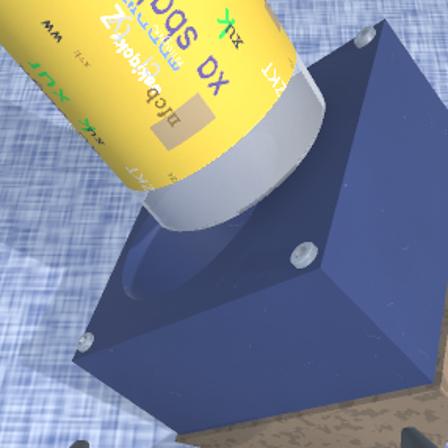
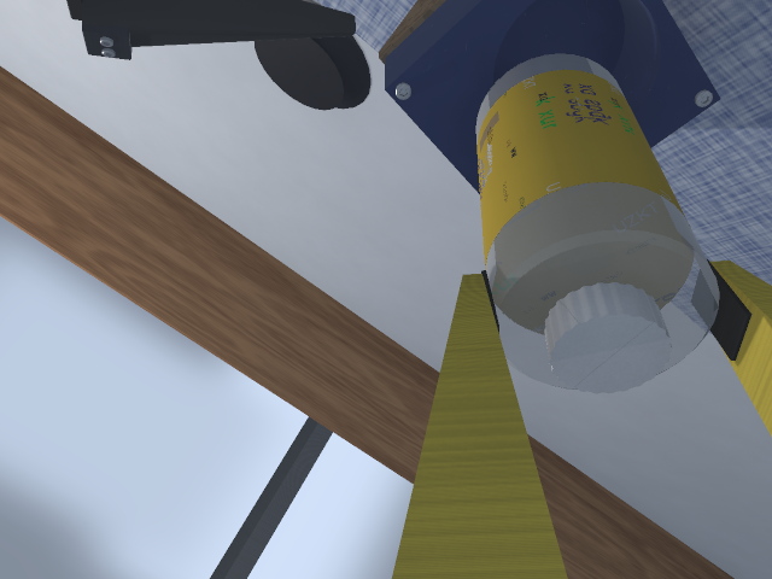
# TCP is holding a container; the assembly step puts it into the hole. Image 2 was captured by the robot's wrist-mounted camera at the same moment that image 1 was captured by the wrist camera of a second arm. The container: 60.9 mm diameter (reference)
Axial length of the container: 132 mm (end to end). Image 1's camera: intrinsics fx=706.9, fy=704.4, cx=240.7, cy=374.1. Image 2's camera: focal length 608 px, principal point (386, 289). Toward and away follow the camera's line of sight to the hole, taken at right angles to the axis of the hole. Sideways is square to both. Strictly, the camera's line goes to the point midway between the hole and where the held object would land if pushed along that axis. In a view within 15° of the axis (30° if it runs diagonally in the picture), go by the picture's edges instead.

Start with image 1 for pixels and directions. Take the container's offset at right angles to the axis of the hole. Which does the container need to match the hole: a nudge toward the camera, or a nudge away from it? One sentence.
It needs a nudge away from the camera.
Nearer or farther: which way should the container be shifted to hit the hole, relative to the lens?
Farther
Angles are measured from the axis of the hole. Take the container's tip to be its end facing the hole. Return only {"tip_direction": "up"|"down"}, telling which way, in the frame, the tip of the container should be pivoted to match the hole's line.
{"tip_direction": "up"}
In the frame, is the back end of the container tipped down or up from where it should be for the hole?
up
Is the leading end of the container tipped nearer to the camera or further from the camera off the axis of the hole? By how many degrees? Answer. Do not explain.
Further, 4°
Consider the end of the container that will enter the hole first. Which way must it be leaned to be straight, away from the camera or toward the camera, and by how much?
Toward the camera, 4°
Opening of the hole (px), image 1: (194, 214)
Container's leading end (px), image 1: (238, 160)
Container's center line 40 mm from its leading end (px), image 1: (155, 47)
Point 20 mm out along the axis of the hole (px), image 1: (148, 171)
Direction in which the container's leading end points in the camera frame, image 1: [0.55, 0.57, 0.61]
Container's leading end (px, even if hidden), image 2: (548, 124)
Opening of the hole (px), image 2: (575, 72)
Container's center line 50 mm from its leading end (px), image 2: (565, 188)
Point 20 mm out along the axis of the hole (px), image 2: (588, 87)
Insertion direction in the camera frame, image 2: [0.00, -0.58, 0.82]
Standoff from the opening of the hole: 4.0 mm
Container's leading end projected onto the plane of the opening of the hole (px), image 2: (546, 121)
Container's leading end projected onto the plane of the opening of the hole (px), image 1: (247, 169)
